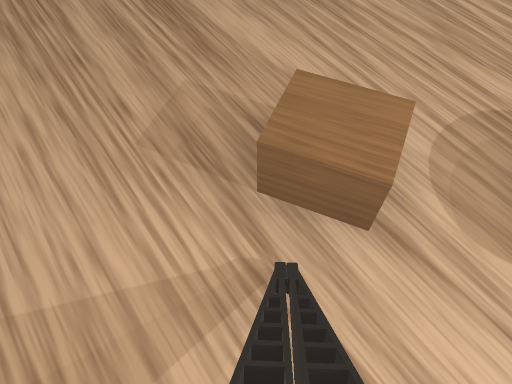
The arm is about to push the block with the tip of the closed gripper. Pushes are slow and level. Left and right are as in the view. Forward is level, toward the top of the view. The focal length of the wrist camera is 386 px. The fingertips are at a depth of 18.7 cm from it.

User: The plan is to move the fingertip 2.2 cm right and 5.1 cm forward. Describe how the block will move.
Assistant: It slides along with almost no turn.

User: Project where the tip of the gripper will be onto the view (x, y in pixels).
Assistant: (320, 182)
